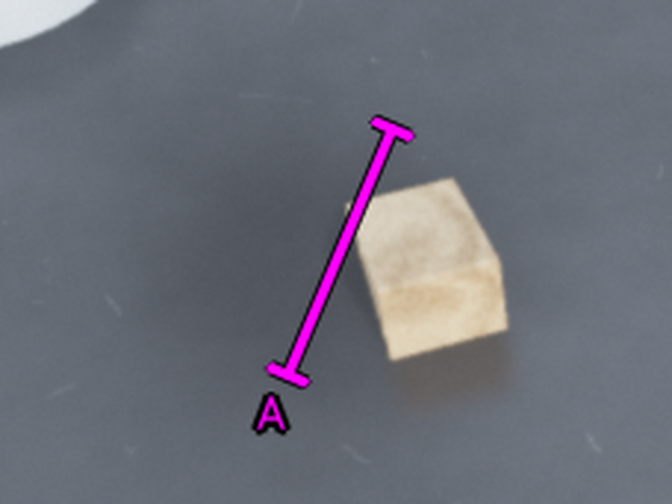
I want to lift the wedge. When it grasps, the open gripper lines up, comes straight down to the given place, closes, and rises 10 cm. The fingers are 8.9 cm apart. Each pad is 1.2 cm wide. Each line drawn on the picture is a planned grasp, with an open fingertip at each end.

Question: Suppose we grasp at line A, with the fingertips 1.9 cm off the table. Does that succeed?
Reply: No.
